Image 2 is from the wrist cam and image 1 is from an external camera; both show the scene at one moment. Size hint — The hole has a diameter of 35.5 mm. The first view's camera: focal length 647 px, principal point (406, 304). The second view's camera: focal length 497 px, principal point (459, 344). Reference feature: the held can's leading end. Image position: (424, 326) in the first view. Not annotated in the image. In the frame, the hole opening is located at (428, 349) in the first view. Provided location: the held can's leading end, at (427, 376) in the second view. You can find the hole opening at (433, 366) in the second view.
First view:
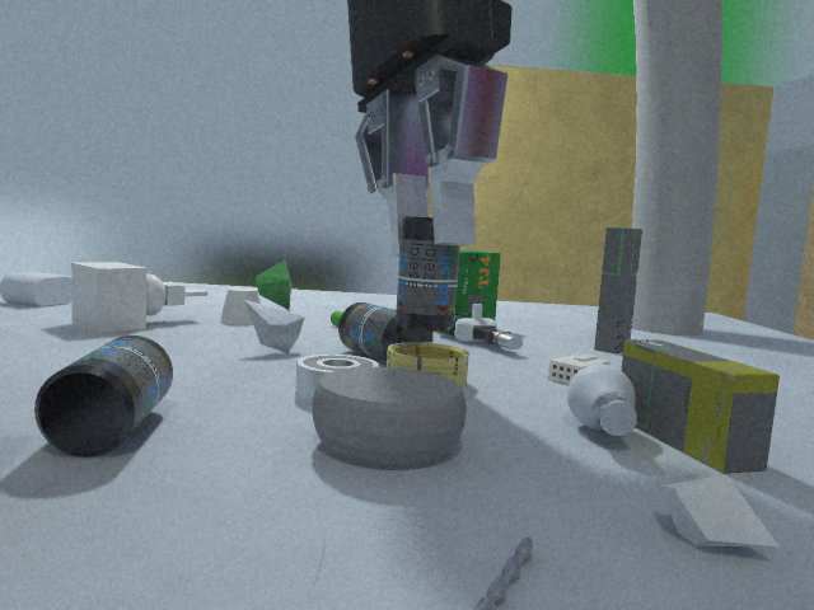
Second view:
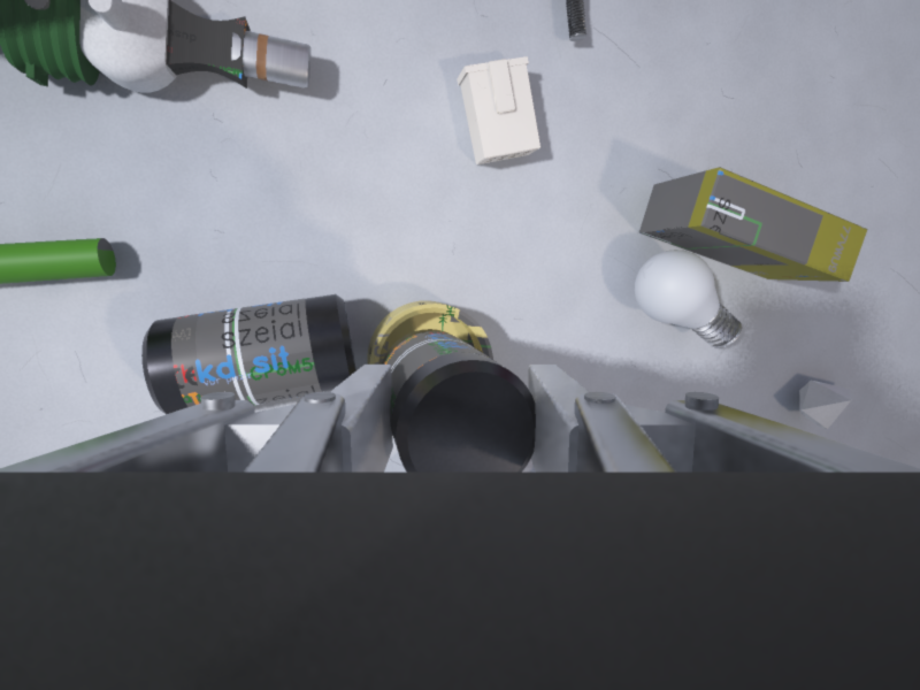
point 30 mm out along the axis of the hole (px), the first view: (432, 291)
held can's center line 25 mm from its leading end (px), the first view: (427, 278)
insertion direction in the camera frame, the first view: [-0.06, 0.99, 0.13]
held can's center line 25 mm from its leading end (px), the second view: (443, 397)
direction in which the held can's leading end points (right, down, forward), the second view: [-0.22, -0.15, 0.96]
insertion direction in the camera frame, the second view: [-0.22, -0.15, 0.96]
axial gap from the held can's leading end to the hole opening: 11 mm
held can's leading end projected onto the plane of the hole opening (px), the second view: (422, 369)
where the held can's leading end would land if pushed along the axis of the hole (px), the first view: (423, 348)
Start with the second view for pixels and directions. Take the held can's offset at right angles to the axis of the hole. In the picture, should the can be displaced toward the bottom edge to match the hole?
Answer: No
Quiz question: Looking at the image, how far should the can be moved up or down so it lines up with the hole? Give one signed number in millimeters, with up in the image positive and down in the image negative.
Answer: +1 mm
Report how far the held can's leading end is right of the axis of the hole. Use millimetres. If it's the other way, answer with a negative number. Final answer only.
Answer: -4
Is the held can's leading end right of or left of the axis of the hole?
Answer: left
